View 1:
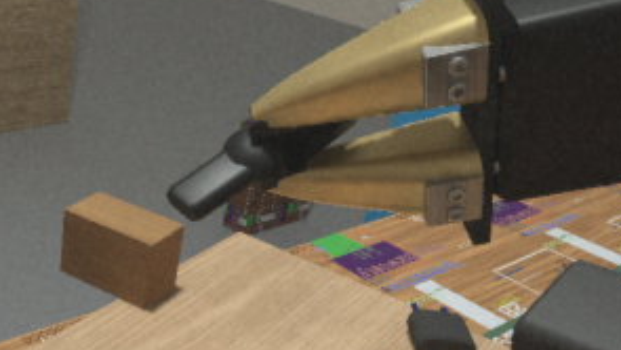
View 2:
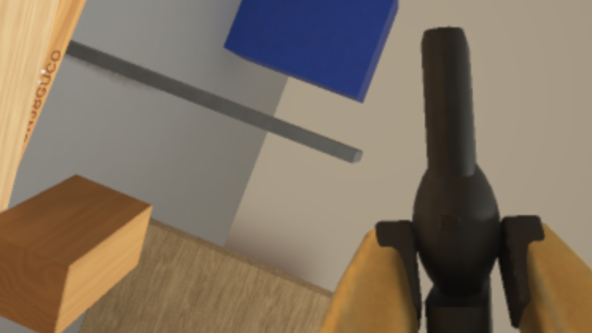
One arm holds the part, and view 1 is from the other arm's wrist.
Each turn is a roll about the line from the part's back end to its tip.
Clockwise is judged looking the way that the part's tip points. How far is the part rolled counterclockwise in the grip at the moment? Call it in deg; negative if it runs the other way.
13

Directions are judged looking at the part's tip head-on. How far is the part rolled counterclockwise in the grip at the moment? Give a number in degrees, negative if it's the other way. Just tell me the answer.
-13

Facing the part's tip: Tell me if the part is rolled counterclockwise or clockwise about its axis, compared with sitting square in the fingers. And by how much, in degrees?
clockwise, 13 degrees

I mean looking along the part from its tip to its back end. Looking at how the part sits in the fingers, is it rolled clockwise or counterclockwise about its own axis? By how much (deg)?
clockwise, 13 degrees
